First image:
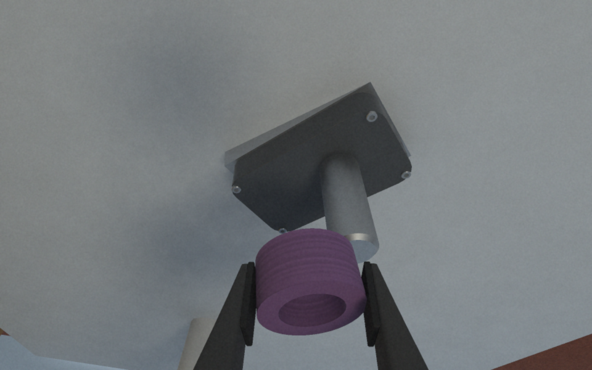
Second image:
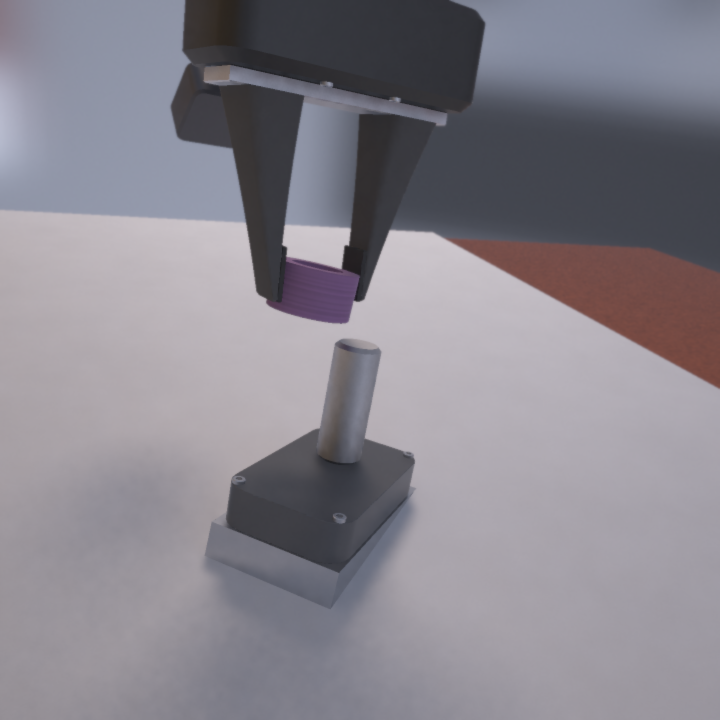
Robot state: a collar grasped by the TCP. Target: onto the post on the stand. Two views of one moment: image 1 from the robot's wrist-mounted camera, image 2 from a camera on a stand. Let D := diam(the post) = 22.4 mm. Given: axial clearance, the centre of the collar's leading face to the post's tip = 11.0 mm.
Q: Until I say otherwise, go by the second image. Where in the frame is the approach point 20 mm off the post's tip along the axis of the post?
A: (366, 302)
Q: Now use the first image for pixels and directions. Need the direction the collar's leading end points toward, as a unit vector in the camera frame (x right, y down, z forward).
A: [-0.11, -0.69, 0.72]
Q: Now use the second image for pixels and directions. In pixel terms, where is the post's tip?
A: (358, 343)
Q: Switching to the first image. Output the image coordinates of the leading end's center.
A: (304, 259)
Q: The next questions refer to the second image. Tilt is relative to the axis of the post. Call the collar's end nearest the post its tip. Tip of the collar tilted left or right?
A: Left
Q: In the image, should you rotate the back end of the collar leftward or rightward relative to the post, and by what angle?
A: Leftward, 3°
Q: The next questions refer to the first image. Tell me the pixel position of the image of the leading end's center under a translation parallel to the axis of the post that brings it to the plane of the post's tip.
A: (303, 237)
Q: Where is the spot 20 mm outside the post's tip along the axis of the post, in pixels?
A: (363, 293)
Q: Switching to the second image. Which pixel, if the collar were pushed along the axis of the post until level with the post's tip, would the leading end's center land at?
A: (303, 335)
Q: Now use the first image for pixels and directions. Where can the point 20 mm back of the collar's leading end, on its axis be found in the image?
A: (311, 306)
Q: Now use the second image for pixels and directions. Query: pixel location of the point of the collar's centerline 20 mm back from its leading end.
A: (317, 269)
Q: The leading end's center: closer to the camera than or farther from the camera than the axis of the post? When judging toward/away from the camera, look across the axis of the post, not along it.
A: closer
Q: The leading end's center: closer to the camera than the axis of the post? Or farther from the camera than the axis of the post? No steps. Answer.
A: closer
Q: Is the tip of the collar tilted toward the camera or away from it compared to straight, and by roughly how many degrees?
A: Toward the camera, 2°
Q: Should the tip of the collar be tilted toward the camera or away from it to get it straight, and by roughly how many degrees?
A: Away from the camera, 2°
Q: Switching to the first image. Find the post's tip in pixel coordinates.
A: (355, 252)
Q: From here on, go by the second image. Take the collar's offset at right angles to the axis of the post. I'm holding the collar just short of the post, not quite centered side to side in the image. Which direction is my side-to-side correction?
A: Rightward.
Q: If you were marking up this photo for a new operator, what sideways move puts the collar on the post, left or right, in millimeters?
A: Right, 26.2 mm
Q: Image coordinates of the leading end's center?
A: (307, 312)
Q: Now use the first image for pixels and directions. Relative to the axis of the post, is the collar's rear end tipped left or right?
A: right
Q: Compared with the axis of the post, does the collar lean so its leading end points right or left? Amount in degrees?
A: left, 4°
